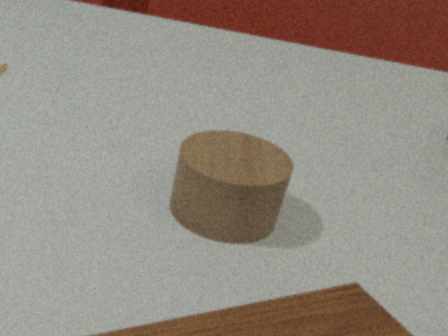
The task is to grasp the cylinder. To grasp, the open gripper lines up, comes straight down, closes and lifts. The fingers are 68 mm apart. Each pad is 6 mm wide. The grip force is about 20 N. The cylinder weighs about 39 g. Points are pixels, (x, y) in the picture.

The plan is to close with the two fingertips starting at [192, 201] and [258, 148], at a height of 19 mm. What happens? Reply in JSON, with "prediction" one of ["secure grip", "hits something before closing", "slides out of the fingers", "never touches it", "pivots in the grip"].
{"prediction": "secure grip"}
